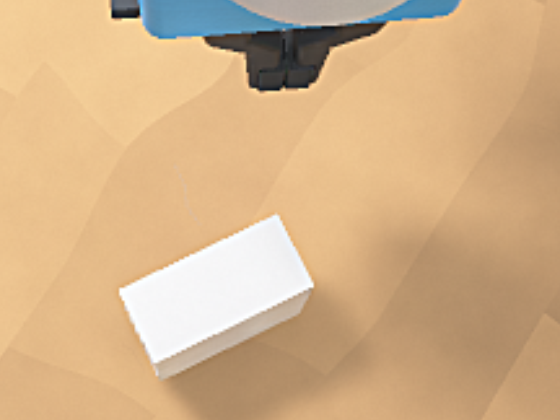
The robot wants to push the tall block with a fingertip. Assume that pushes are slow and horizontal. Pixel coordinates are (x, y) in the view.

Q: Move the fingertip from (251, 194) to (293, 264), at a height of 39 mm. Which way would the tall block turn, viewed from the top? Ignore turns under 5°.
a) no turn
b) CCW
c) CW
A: c
